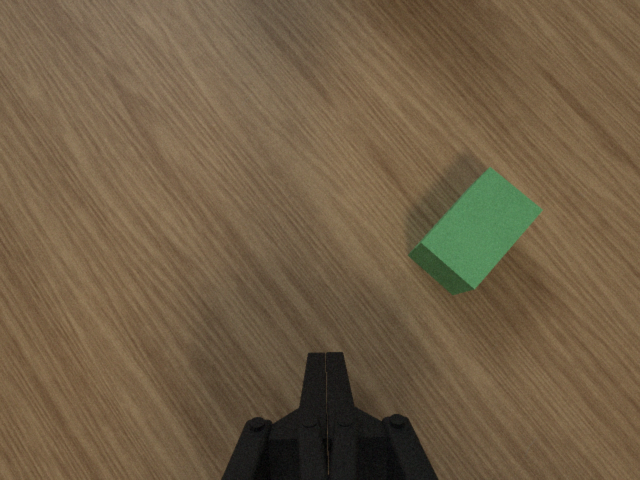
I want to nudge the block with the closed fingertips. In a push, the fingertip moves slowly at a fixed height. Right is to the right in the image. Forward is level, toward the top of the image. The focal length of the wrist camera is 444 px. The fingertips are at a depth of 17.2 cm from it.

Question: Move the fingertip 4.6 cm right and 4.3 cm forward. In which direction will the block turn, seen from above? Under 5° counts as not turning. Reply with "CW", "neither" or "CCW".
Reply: neither

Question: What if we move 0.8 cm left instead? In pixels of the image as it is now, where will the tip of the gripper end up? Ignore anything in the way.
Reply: (304, 375)

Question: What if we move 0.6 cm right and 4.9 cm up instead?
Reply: (347, 393)

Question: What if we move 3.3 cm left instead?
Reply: (241, 375)
